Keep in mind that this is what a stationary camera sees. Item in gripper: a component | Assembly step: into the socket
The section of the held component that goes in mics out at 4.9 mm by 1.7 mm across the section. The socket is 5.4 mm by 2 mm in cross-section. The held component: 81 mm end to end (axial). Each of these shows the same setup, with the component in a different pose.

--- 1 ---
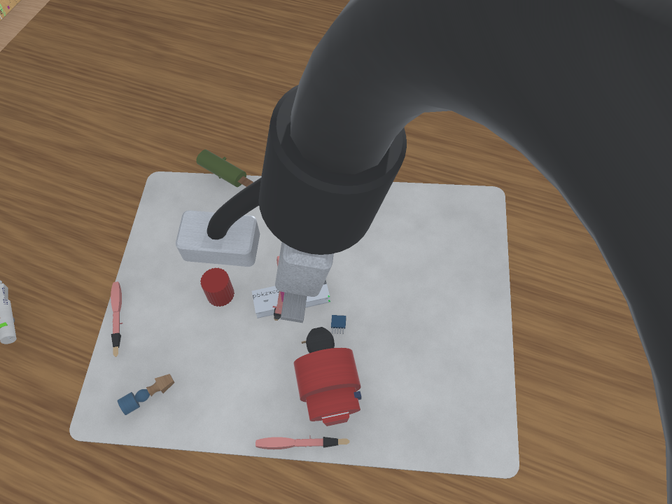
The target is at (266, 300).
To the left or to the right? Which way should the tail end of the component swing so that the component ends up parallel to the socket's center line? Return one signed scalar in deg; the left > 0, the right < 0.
+11
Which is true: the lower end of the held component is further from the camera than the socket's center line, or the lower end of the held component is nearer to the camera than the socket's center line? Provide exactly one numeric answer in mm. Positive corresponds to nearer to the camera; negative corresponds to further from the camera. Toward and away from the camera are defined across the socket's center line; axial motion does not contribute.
+26.6
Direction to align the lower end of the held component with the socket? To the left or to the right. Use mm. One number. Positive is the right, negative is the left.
-3.7
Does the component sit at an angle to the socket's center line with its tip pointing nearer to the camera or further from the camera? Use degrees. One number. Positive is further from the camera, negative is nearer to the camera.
+11
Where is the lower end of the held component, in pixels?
(275, 320)
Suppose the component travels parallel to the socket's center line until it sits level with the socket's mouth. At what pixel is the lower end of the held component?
(276, 323)
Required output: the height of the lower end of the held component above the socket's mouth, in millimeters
7.1 mm

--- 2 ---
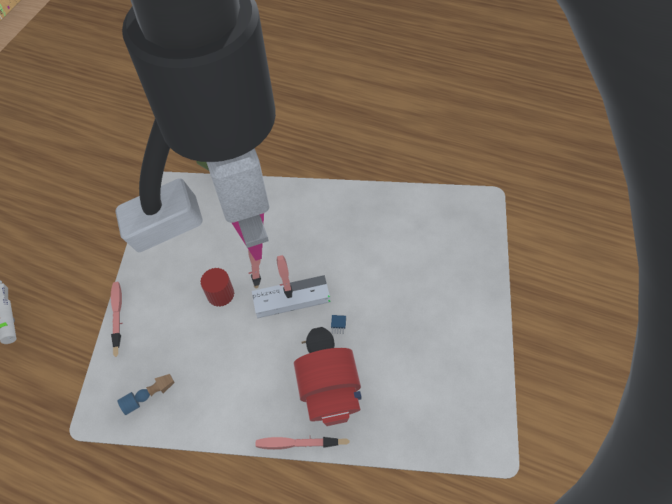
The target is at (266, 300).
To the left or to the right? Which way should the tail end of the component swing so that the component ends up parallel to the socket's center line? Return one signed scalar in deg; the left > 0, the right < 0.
+6
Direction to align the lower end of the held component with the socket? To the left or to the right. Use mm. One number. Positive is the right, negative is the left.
+4.8
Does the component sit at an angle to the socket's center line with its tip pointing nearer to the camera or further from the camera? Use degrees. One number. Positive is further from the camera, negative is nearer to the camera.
+5
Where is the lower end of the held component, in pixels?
(256, 288)
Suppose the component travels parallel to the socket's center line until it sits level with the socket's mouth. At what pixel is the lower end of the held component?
(261, 301)
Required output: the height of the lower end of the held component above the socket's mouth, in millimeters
28.2 mm

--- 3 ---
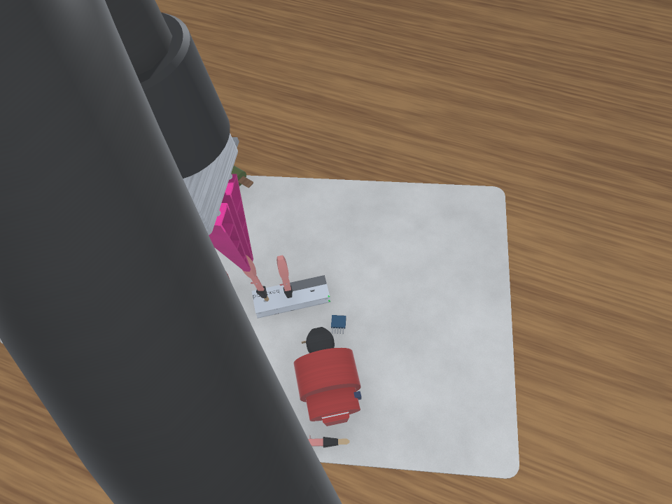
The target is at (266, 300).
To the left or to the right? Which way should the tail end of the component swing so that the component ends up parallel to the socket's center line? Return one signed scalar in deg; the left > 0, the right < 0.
-7
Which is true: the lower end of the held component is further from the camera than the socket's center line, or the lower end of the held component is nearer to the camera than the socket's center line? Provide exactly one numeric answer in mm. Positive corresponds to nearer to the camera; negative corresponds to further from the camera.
+1.4
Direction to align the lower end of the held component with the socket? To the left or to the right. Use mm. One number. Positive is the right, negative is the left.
-1.2
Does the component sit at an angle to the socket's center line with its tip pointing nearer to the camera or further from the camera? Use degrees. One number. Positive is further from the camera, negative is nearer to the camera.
-4
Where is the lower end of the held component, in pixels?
(267, 300)
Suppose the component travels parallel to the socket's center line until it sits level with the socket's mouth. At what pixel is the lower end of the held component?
(267, 301)
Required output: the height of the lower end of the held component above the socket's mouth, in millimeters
1.9 mm

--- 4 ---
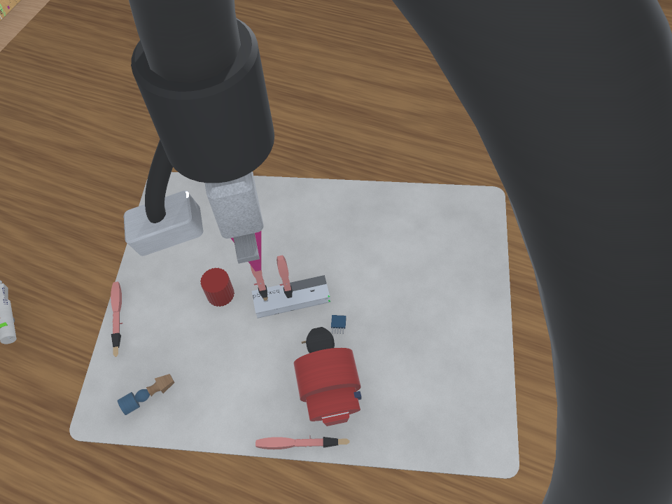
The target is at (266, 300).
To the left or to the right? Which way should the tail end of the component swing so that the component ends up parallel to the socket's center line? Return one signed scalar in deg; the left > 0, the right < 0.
0
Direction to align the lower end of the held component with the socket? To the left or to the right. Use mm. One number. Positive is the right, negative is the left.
-0.1
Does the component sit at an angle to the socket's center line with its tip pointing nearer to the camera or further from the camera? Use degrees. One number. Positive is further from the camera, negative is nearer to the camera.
0
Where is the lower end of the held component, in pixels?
(265, 300)
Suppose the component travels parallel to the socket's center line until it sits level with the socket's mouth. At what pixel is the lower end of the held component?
(266, 300)
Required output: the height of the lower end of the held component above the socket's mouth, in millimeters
1.3 mm

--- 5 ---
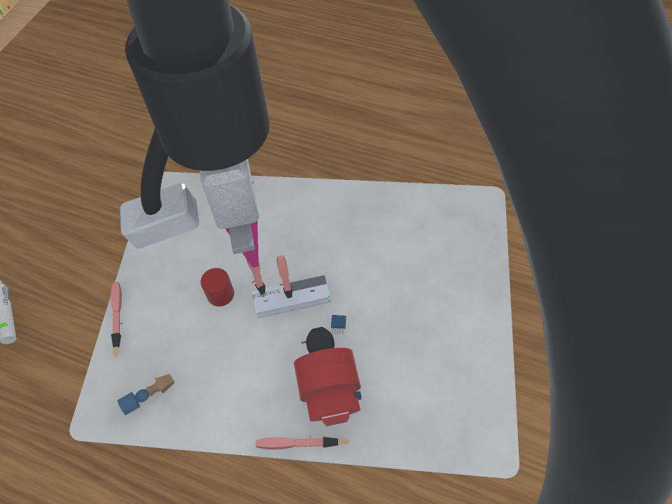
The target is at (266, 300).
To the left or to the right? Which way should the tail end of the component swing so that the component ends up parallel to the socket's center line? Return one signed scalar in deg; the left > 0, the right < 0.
0
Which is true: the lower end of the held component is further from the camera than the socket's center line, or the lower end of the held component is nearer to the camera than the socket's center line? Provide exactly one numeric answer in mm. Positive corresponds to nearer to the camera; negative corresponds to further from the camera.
-2.3
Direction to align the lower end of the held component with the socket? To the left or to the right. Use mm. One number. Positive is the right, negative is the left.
+1.1
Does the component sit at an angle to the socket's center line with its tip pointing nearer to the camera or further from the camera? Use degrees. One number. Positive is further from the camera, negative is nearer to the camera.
0
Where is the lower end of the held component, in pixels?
(263, 296)
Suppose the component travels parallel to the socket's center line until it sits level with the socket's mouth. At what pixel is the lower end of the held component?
(264, 299)
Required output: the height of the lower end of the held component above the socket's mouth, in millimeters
5.1 mm

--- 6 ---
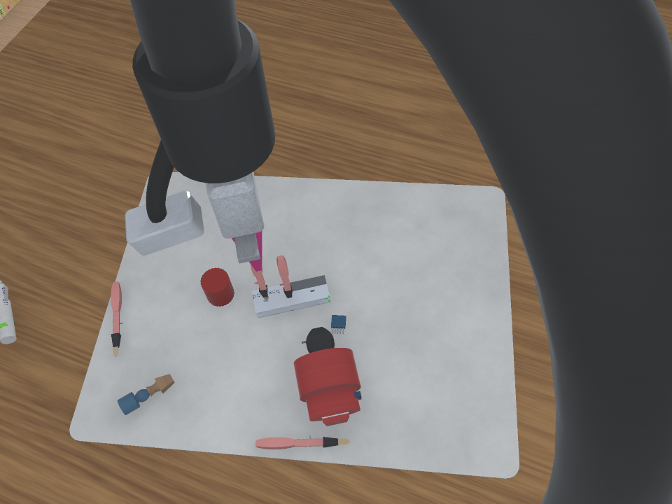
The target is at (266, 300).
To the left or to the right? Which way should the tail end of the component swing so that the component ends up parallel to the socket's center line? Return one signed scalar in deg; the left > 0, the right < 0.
0
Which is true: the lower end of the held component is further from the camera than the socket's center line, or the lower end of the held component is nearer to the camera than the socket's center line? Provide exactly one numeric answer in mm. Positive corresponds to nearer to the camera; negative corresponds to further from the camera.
-0.9
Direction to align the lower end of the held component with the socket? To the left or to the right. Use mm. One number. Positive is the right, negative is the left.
-0.8
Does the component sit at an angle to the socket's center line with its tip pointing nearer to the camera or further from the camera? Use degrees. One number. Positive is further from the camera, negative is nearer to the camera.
0
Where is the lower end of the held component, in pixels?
(266, 299)
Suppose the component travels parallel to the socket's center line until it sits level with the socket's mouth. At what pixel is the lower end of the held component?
(266, 299)
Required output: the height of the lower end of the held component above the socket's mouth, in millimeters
0.2 mm

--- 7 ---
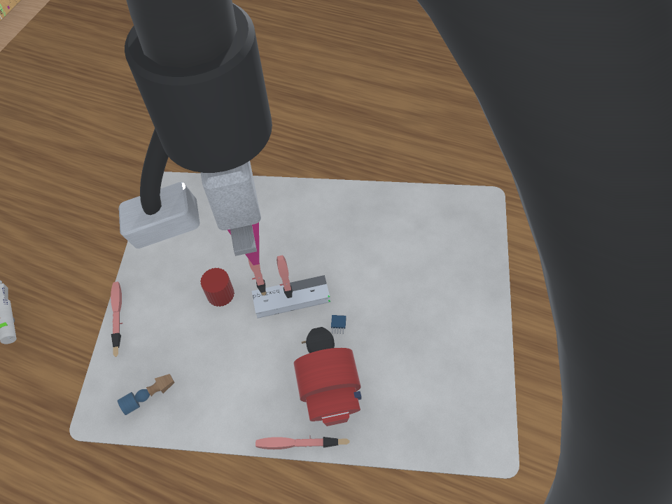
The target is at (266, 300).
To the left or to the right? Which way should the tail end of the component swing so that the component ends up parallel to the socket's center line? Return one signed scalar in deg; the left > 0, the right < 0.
0
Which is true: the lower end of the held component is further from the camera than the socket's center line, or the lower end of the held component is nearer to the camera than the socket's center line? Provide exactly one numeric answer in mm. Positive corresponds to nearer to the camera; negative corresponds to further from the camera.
0.0
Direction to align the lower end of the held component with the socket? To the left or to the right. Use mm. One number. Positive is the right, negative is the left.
0.0
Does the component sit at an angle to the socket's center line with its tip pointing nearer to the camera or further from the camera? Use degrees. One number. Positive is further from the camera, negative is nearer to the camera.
0
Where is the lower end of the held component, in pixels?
(264, 295)
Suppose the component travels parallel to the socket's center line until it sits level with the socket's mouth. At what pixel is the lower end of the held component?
(266, 300)
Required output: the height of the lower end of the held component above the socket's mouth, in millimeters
11.9 mm

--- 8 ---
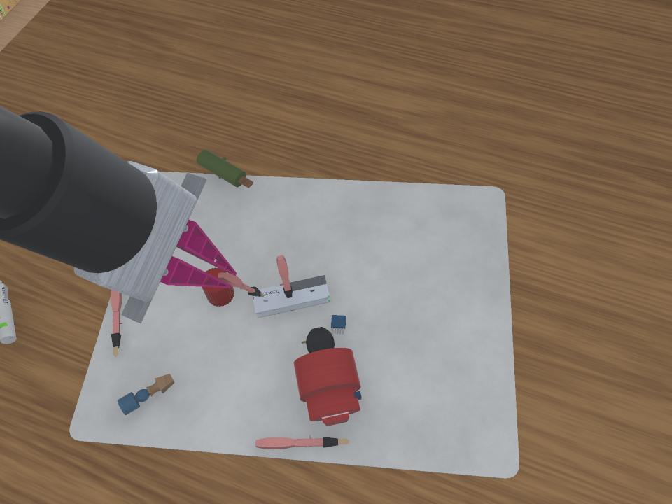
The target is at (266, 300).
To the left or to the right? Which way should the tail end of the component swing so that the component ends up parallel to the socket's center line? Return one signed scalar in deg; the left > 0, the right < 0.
-20
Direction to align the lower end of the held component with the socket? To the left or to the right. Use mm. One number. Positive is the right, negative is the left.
+1.5
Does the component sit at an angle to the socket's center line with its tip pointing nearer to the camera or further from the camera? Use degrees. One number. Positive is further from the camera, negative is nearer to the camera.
+8
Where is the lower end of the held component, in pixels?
(263, 296)
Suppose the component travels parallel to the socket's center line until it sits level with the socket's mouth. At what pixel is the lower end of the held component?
(264, 301)
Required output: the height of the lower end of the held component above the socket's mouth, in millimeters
9.9 mm
